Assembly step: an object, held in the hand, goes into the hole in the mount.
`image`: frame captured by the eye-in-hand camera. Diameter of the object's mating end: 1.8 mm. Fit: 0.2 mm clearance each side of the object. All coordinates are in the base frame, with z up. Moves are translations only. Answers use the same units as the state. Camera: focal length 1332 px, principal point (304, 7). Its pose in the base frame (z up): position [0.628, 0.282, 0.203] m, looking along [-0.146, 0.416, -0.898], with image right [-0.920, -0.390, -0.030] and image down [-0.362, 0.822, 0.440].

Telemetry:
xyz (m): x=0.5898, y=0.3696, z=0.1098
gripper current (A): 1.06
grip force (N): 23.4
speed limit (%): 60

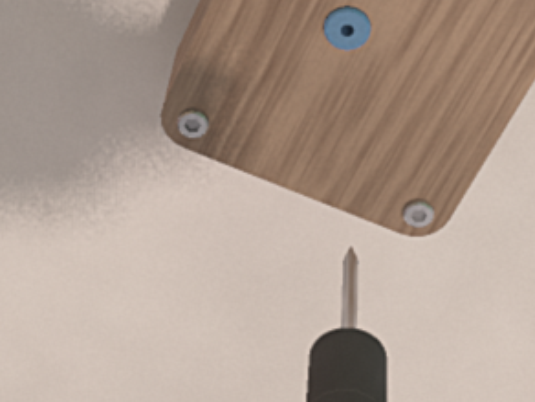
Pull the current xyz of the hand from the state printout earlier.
x=0.5898, y=0.3696, z=0.1098
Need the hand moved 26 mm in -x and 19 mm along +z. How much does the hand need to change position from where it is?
x=-0.0260, y=0.0000, z=0.0190
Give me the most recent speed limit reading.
60%
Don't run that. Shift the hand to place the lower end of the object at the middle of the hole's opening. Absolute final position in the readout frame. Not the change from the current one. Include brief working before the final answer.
Now at x=0.5898, y=0.3696, z=0.1098
Move by x=0.0014, y=-0.0017, z=-0.0525
x: 0.5898 + 0.0014 = 0.5912
y: 0.3696 - 0.0017 = 0.3679
z: 0.1098 - 0.0525 = 0.0573
=> x=0.5912, y=0.3679, z=0.0573
